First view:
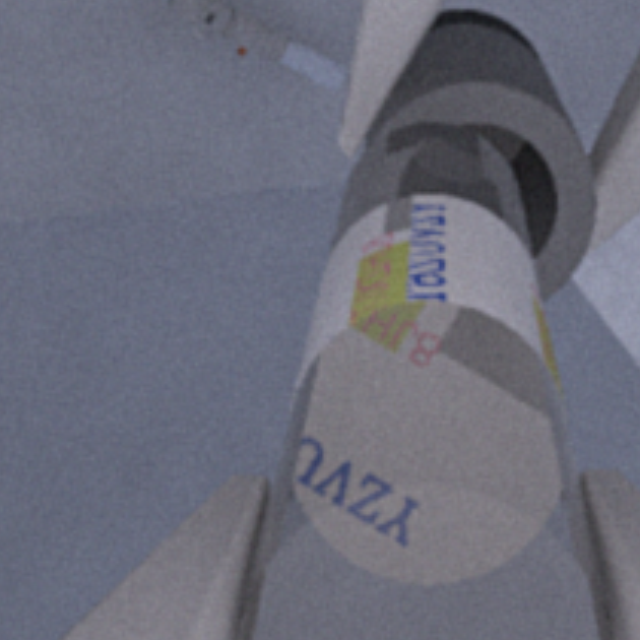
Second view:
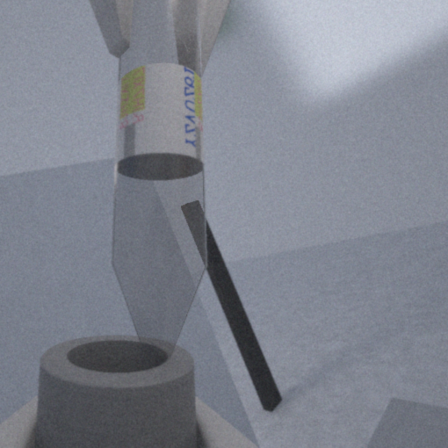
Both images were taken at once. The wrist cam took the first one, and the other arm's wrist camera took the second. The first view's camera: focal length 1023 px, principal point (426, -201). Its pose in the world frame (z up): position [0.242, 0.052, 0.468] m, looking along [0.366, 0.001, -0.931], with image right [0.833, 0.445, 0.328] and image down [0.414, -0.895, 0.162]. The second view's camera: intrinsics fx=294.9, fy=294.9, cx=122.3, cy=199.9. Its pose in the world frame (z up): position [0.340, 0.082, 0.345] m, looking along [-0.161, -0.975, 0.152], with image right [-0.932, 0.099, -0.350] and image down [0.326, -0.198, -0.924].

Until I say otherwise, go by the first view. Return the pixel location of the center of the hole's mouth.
(477, 203)

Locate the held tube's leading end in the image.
(433, 156)

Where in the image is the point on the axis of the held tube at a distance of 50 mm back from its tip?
(430, 296)

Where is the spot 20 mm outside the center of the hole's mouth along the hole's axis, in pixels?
(485, 254)

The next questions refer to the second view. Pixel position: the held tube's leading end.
(157, 356)

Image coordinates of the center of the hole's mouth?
(117, 353)

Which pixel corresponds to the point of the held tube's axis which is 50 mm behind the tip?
(158, 176)

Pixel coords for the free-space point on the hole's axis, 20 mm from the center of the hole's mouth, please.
(118, 279)

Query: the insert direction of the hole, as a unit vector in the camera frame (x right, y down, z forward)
[-0.01, 0.98, -0.19]

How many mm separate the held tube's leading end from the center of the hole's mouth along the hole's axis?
0 mm

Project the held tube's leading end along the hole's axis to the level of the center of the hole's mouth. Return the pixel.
(157, 357)

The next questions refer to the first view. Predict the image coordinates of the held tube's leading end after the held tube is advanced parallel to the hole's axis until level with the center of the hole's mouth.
(433, 155)

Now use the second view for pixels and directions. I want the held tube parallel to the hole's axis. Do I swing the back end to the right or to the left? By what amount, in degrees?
left, 1°

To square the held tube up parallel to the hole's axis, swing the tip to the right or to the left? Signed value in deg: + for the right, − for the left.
1

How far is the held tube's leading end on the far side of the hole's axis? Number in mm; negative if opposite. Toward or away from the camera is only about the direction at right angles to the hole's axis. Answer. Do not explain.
-2

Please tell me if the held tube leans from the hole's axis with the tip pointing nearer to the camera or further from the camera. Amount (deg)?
nearer, 1°

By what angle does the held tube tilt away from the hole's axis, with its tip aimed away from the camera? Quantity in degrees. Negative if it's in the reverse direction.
-1

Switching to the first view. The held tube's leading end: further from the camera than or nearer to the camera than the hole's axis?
nearer
